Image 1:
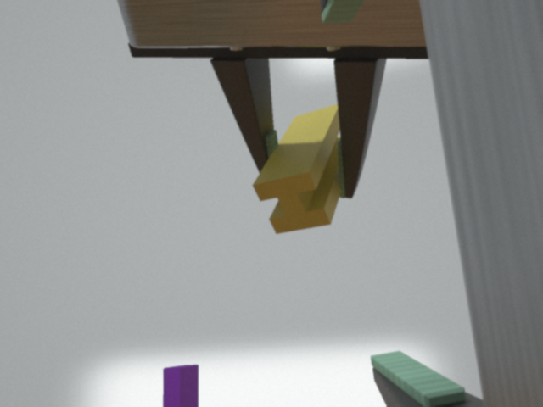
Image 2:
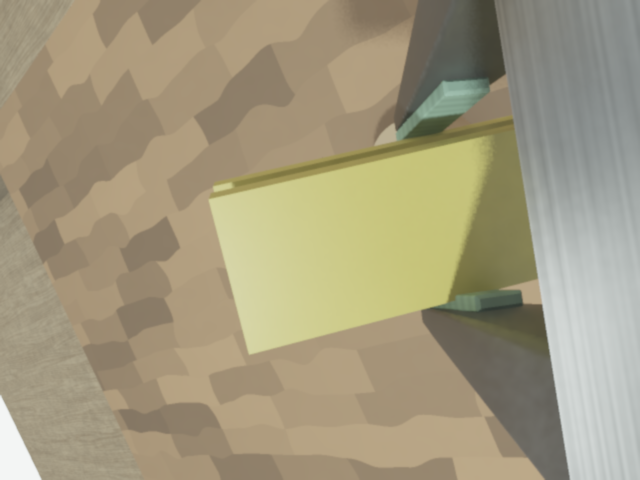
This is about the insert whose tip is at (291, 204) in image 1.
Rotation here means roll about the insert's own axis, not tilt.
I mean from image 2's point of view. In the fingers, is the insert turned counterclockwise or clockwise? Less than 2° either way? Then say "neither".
clockwise
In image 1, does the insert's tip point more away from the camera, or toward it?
toward
